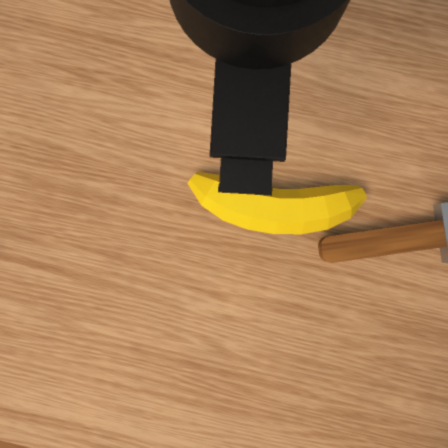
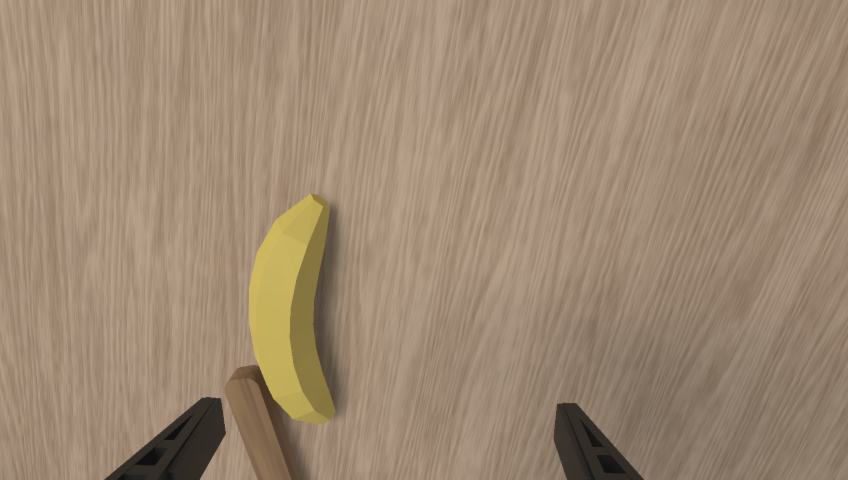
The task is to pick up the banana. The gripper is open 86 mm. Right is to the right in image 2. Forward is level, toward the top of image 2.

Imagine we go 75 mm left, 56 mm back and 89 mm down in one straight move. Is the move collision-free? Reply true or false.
true
